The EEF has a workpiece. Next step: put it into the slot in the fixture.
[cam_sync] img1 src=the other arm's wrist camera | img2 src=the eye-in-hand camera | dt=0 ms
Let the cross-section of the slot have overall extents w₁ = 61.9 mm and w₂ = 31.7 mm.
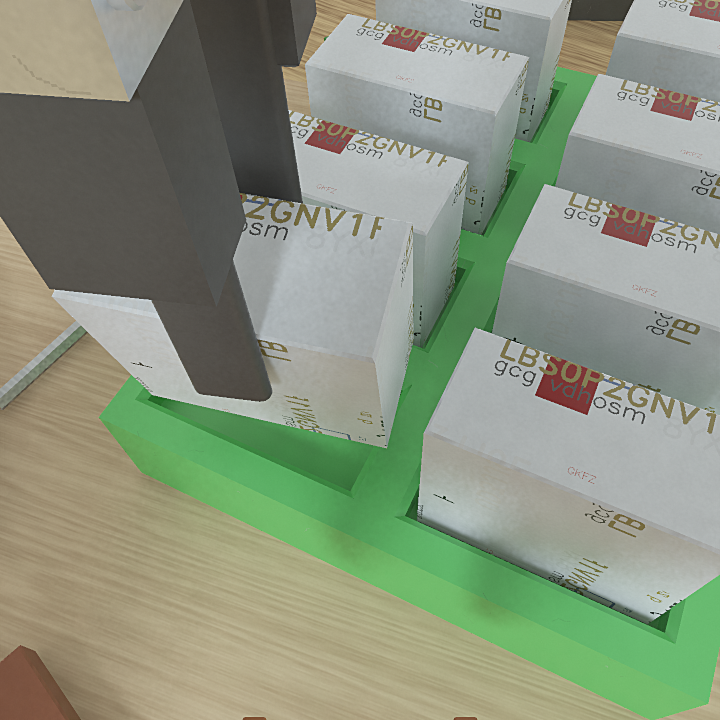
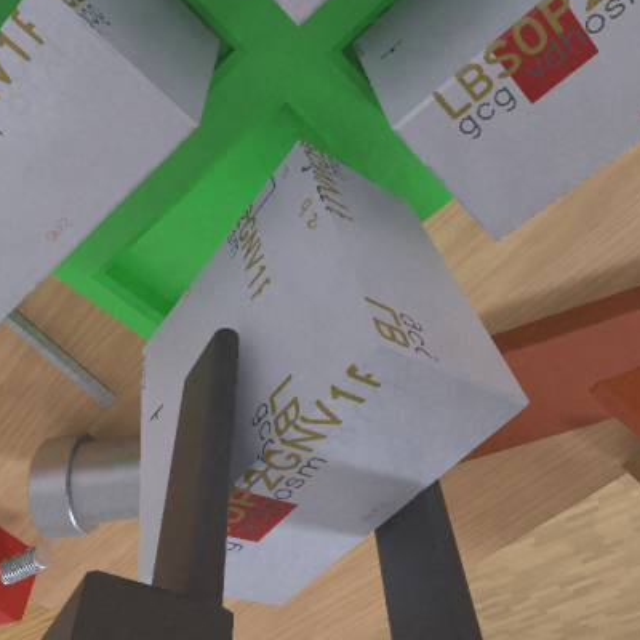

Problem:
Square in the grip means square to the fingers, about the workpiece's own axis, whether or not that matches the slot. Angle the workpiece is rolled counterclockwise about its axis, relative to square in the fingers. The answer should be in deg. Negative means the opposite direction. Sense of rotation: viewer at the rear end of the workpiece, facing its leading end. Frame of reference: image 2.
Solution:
-6
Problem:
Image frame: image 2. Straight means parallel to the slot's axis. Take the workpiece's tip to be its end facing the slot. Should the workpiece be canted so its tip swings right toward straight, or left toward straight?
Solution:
Right
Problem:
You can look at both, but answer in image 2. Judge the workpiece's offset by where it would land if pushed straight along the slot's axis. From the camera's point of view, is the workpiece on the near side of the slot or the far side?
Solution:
The near side.
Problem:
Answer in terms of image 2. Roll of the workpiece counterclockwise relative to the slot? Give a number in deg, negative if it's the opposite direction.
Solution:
11
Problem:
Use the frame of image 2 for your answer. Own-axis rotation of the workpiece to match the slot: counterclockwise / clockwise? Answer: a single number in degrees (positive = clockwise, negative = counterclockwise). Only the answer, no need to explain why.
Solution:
11
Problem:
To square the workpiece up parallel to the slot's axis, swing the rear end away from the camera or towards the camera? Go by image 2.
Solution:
towards
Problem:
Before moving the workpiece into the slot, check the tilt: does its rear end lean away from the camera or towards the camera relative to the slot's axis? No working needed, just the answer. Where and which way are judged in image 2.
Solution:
away
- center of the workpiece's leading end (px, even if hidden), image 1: [283, 368]
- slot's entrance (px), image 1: [273, 391]
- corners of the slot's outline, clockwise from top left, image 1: [209, 310], [402, 386], [349, 488], [145, 396]
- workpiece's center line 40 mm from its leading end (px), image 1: [245, 286]
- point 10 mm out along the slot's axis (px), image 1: [267, 372]
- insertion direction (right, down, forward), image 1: [0.04, 0.54, 0.84]
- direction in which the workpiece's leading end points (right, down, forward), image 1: [0.07, 0.39, 0.92]
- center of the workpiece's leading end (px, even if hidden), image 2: [269, 277]
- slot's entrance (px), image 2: [237, 241]
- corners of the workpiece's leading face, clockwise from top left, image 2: [299, 141], [404, 202], [246, 381], [146, 346]
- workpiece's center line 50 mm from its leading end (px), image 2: [321, 500]
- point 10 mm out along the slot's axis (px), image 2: [235, 264]
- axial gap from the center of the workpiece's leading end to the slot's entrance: 20.6 mm
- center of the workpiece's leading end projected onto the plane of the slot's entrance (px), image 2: [269, 227]
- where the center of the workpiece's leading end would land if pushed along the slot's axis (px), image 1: [294, 410]
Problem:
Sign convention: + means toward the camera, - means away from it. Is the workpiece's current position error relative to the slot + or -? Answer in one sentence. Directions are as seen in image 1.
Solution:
The error is +.
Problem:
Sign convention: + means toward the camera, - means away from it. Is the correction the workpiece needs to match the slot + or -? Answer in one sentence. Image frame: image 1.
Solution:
The correction is -.
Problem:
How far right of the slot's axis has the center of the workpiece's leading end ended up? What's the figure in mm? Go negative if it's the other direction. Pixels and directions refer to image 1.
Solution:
4.0
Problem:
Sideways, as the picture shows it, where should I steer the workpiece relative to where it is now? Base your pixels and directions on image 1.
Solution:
Further left
